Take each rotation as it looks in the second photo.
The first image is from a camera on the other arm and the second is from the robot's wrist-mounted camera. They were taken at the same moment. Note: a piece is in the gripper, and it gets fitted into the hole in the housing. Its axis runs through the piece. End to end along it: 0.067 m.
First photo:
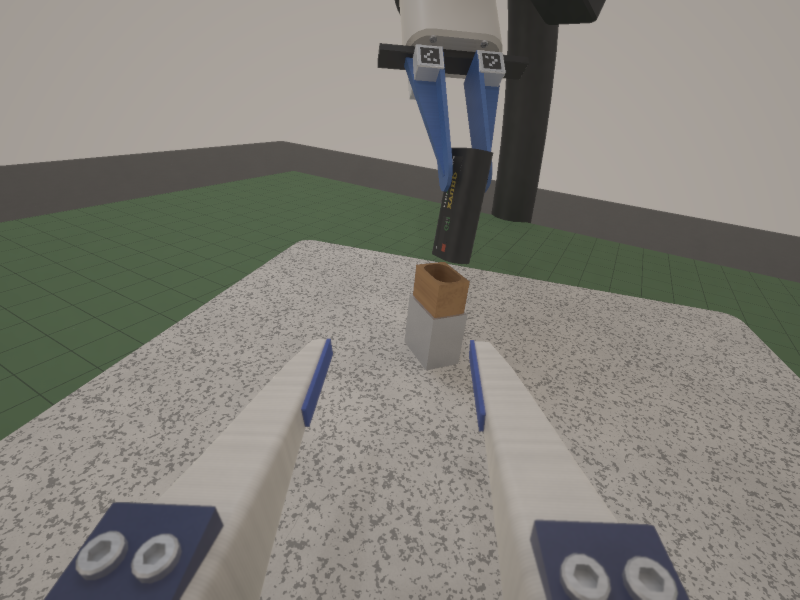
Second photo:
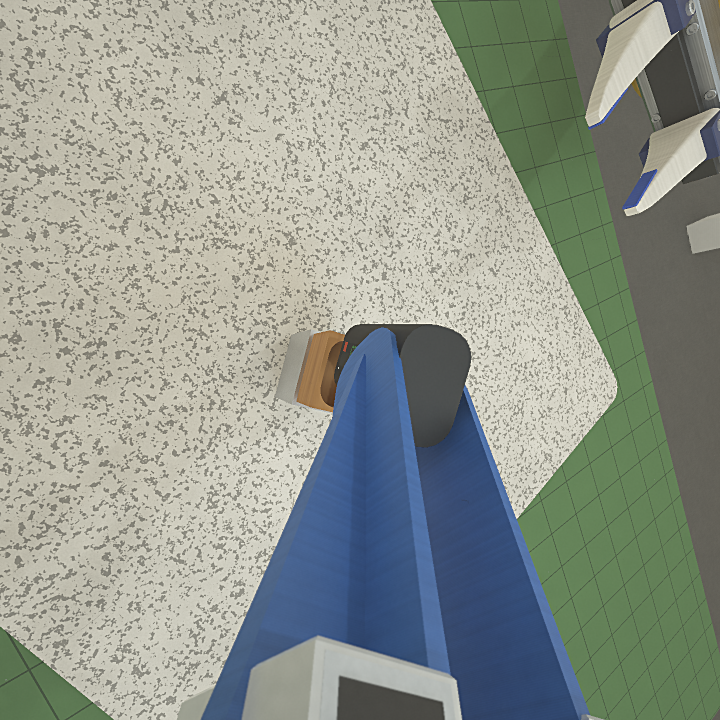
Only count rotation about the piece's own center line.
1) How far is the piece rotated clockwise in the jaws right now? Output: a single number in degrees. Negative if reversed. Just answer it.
-16

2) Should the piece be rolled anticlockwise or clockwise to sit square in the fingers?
Clockwise
